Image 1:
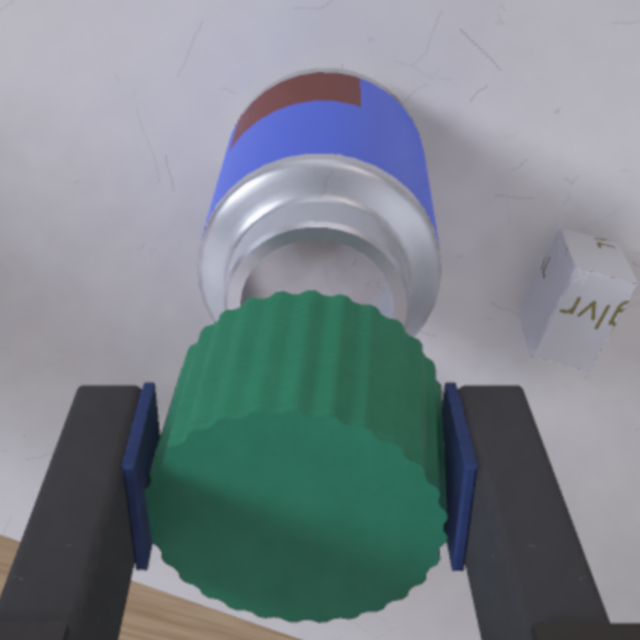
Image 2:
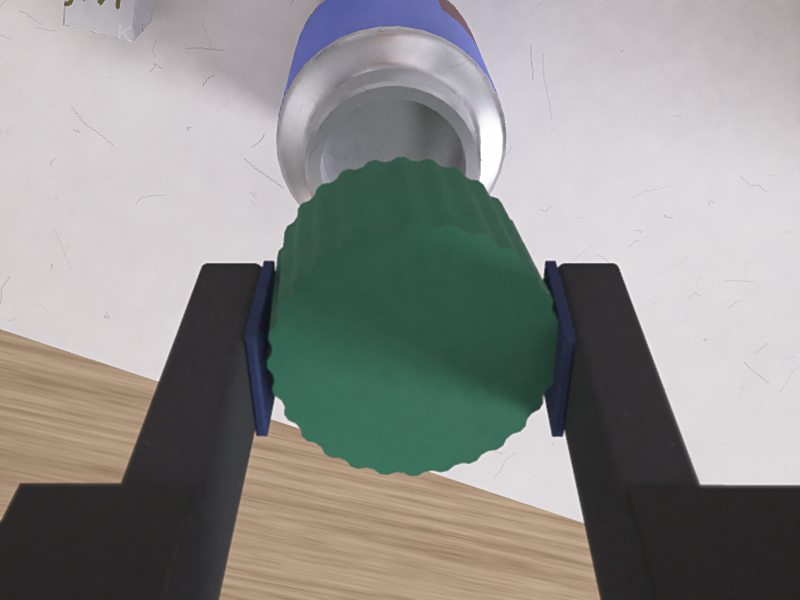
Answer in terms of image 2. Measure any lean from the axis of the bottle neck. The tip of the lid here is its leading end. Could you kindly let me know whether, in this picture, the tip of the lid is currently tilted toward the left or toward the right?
The tip is tilted toward the left.
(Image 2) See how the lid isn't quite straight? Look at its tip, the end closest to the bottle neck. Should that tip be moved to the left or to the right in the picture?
Right
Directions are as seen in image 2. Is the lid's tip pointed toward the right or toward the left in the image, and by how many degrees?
Toward the left, 3°
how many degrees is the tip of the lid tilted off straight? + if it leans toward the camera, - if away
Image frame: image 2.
-3°
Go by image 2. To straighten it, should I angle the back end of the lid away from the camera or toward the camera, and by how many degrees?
Away from the camera, 3 degrees
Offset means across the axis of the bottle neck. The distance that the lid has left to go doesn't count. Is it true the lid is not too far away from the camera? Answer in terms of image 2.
No
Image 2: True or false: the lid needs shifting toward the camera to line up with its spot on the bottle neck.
True
